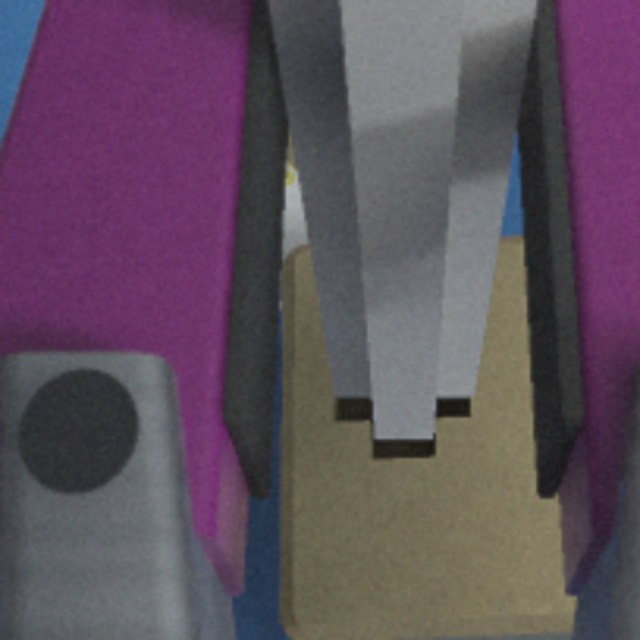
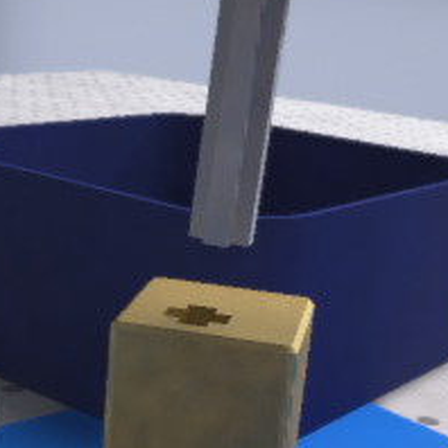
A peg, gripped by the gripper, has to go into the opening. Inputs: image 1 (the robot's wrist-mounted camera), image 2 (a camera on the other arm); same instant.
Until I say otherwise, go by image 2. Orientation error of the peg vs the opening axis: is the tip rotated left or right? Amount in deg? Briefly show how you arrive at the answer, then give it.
Tip at [220, 238]
30 mm back along its center line: [241, 94]
If it were straight, that would be at [235, 94]
The difference has a component of 6.5 px right
At about 5.01 px/mm, that's 6.5 / 5.01 = 1.3 mm
Its back end leans asin(1.3 / 30) = 2° that way, so its tip points left
=> Left, 2 deg
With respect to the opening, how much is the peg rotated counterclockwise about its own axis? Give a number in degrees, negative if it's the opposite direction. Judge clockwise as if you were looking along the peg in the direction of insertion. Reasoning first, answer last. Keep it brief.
Across its tip, its midline runs from [191, 233] to [250, 244]
Matched to the opening, that would run from [191, 233] to [250, 243]
So it's rolled about 2° clockwise
=> -2
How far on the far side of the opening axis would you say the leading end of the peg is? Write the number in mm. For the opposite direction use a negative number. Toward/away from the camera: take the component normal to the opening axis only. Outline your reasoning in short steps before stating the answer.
Image 2: tip at [220, 238], opening at [197, 315]
Image 1: tip at [404, 367], opening at [401, 387]
Let g be the gap along the axis, d the offset away from image 2's camera, and s the offset to the right in image 2
s ≈ 3.4 mm
In image 2 it looks 16.5 mm out along the axis: 0.95 g + 0.31 d = 16.5
In image 1 it looks 0.3 mm across the axis (right is positive): 0.98 d + 0.19 s = 0.3
Solving: g = 17.5 mm, d = -0.4 mm
=> -0.4
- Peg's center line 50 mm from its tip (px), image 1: [403, 151]
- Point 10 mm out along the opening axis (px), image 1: [401, 356]
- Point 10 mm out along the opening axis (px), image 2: [201, 270]
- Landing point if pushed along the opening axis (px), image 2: [213, 317]
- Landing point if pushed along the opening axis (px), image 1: [404, 421]
